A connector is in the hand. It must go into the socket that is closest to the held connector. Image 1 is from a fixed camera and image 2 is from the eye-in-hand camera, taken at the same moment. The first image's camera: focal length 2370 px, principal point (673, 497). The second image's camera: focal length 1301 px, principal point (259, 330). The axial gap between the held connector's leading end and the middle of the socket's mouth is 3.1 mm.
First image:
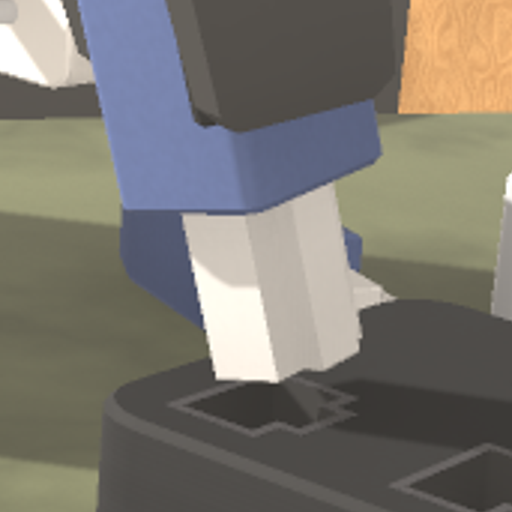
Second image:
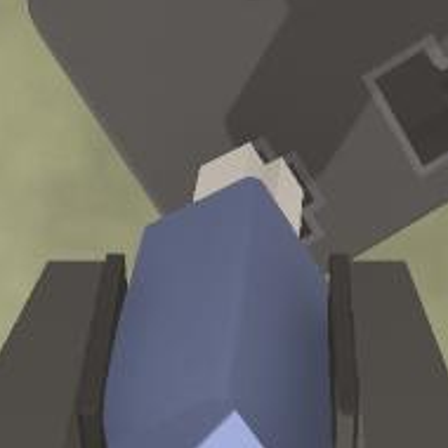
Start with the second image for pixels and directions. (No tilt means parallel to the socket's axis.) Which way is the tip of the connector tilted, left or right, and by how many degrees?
Right, 12.1 degrees
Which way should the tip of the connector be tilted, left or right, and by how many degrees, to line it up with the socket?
Left, 12.1 degrees
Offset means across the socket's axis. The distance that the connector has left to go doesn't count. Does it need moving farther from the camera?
Yes.
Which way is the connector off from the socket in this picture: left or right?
left
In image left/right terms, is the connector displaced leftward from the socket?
Yes
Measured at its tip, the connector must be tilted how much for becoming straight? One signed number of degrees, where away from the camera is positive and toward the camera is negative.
+10.8°
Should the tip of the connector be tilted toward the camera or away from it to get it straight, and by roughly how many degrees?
Away from the camera, 10.8°
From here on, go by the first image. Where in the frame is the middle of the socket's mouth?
(264, 401)
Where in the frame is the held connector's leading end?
(290, 360)
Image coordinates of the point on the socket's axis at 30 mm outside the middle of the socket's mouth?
(296, 47)
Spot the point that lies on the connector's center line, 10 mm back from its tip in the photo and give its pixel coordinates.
(268, 245)
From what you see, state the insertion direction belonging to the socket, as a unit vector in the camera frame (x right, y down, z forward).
[-0.15, 0.92, 0.36]
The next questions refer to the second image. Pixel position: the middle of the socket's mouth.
(261, 206)
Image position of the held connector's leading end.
(251, 192)
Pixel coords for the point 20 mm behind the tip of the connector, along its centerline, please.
(237, 289)
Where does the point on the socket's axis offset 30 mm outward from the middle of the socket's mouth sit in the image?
(288, 296)
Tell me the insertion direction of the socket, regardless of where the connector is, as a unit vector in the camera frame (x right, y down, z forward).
[-0.09, -0.38, 0.92]
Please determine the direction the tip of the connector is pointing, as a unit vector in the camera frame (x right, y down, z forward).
[0.07, -0.58, 0.81]
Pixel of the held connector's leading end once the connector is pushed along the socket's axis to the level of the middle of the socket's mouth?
(249, 185)
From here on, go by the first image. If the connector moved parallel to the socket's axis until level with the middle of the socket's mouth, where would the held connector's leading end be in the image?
(287, 394)
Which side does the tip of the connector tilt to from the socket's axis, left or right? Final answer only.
Right
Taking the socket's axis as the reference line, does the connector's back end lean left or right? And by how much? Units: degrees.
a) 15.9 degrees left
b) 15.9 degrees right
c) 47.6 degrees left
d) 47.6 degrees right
a
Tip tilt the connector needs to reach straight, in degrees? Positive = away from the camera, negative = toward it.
+3.0°
